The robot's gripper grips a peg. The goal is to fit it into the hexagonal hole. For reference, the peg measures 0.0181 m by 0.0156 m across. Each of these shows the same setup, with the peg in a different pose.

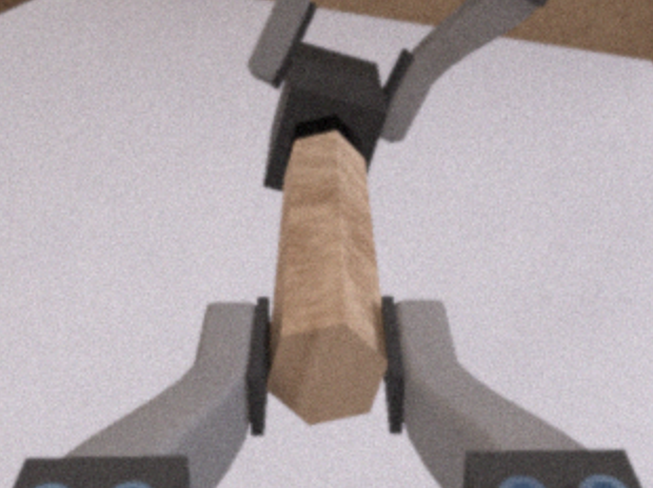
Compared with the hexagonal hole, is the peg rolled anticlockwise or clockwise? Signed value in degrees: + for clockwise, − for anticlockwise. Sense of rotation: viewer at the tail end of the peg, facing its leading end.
0
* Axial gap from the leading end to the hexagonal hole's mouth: 11.9 mm

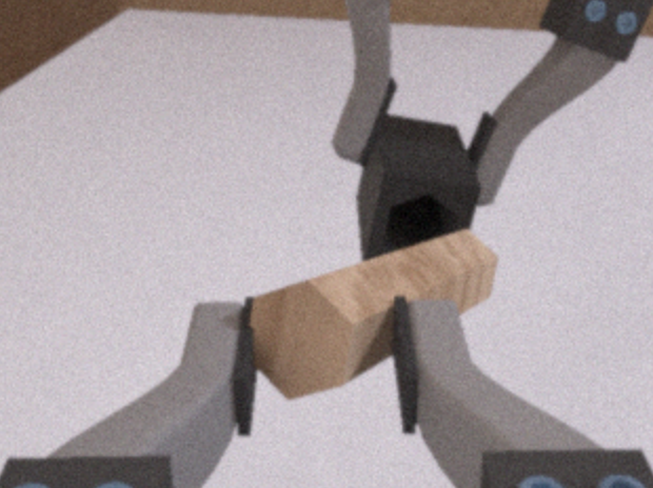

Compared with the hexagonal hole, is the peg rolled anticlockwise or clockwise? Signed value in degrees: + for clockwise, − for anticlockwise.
-4
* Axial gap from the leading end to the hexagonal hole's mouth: 13.7 mm

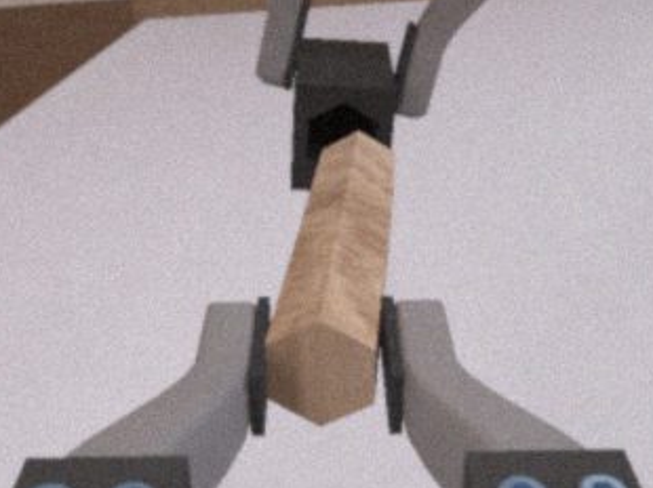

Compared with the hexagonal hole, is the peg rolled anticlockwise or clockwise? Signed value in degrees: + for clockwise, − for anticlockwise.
-3
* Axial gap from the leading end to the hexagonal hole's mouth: 9.4 mm

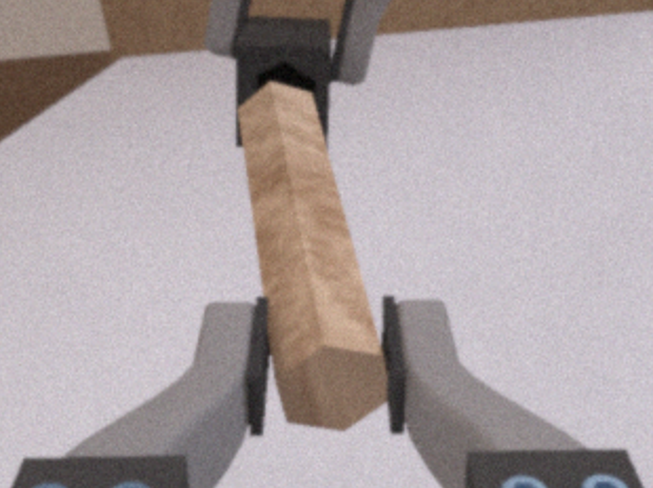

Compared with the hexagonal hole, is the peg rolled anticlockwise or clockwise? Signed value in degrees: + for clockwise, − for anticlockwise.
-13

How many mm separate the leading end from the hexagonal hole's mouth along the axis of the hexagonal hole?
Hard to tell from nearly end-on: probably 21 to 45 mm. A side view would help.

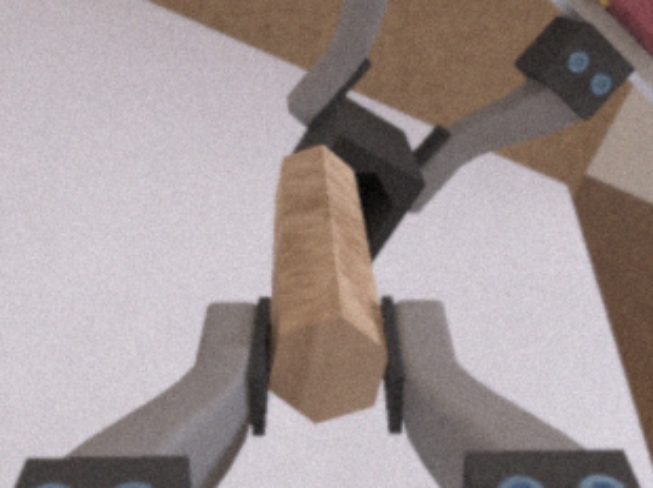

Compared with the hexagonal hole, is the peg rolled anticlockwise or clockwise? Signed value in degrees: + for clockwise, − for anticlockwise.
-20
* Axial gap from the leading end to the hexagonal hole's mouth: 2.2 mm

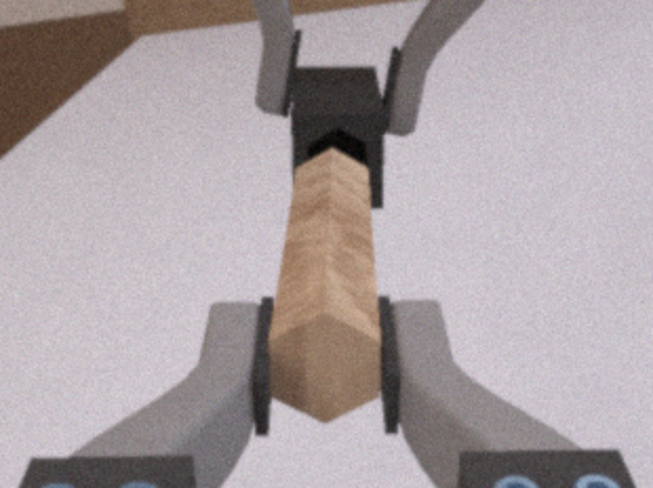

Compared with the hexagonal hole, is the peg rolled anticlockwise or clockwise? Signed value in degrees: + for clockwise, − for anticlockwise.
0
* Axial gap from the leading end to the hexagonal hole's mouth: 25.4 mm

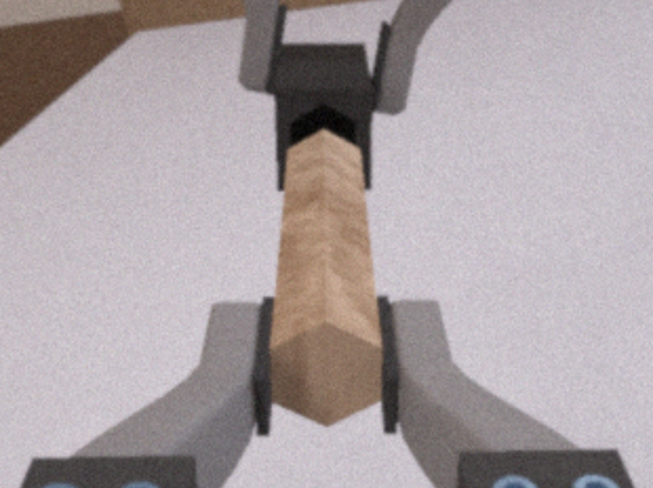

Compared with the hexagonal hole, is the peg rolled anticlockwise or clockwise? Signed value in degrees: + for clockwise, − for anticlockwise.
0
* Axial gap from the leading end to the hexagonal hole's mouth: 18.1 mm

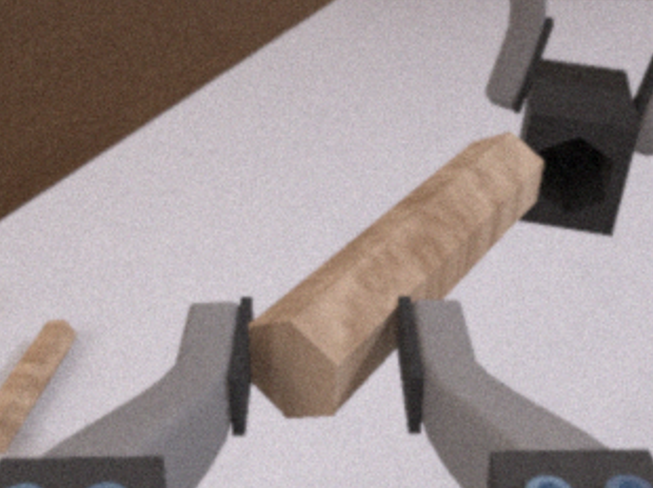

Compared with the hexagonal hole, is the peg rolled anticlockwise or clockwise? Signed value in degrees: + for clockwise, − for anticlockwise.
-1
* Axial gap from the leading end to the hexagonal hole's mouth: 8.5 mm
